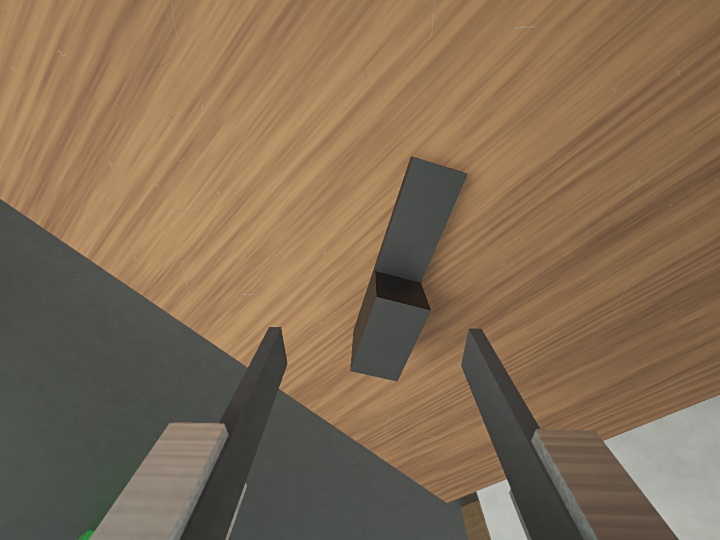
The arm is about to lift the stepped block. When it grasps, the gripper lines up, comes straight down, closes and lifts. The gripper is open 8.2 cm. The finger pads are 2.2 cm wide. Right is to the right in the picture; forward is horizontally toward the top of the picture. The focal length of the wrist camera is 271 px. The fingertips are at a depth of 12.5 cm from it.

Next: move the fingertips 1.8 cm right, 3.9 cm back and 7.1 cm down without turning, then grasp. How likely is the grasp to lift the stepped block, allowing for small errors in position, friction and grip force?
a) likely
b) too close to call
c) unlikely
b
